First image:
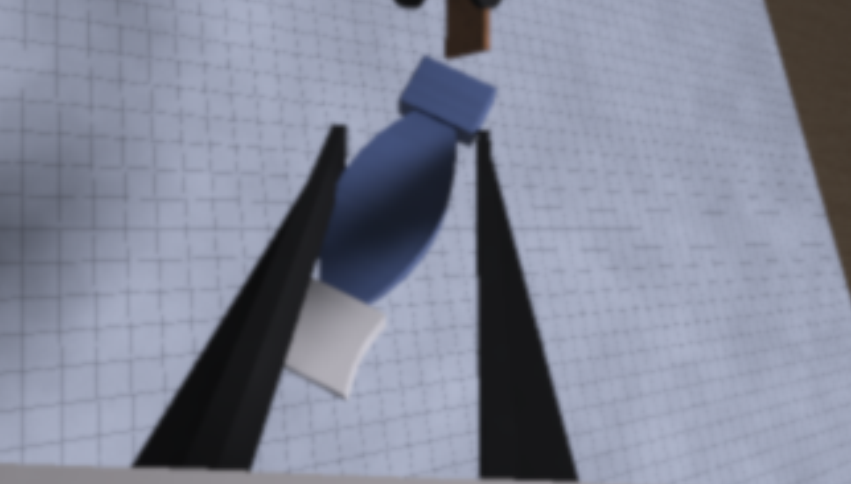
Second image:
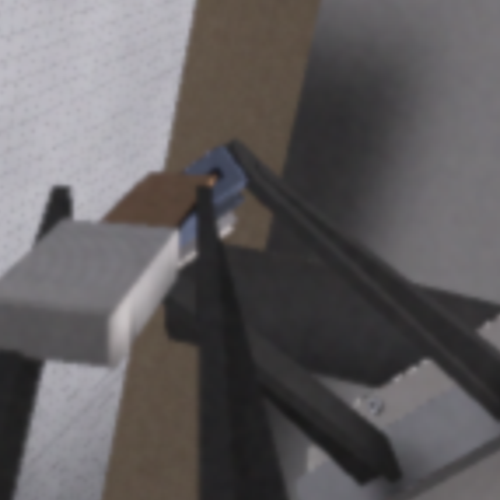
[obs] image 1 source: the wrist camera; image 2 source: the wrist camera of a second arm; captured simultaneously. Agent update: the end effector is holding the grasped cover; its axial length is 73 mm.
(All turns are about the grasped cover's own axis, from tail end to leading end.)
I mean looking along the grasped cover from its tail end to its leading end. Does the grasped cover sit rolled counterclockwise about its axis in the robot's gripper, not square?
No

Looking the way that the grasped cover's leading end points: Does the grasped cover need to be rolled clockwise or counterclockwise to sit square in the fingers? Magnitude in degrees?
3 degrees counterclockwise
